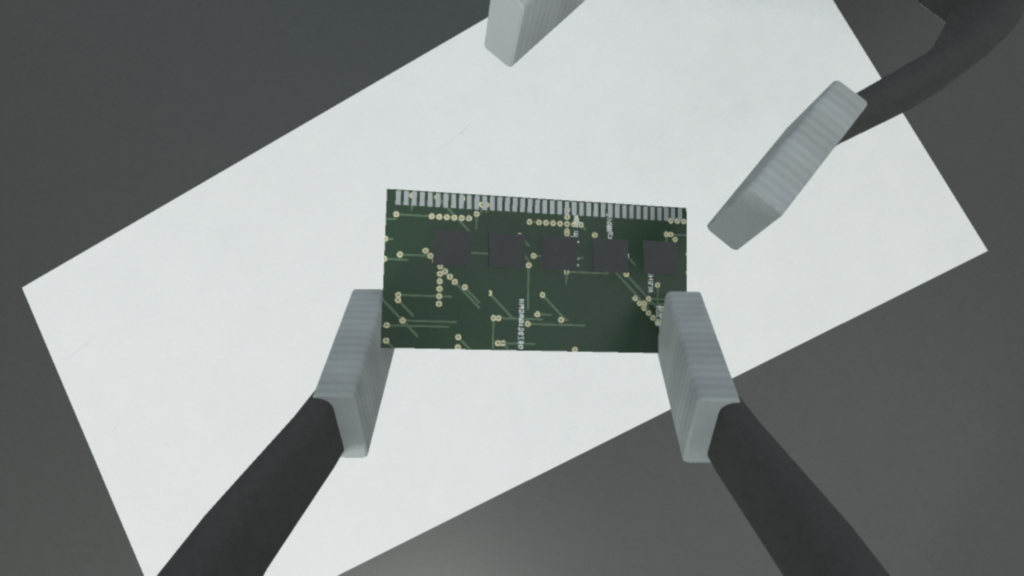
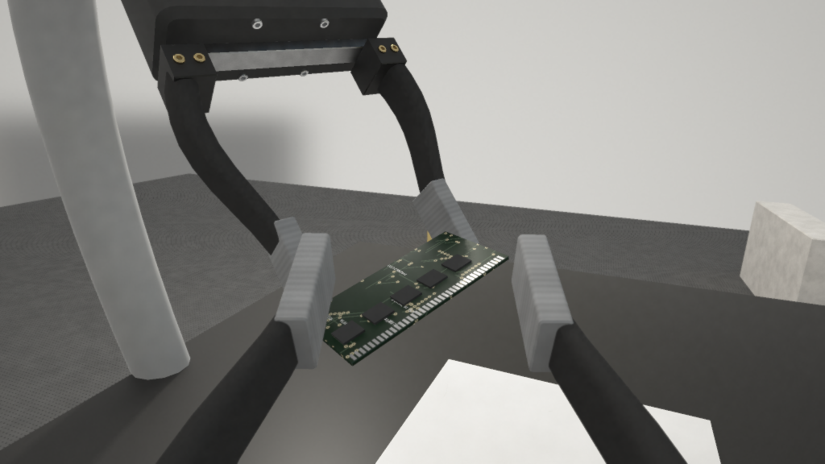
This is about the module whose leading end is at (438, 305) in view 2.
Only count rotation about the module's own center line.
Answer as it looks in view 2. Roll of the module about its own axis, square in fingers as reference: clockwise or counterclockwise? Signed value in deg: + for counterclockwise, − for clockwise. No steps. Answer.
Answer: 12

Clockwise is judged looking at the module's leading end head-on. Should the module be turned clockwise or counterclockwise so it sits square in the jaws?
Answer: clockwise
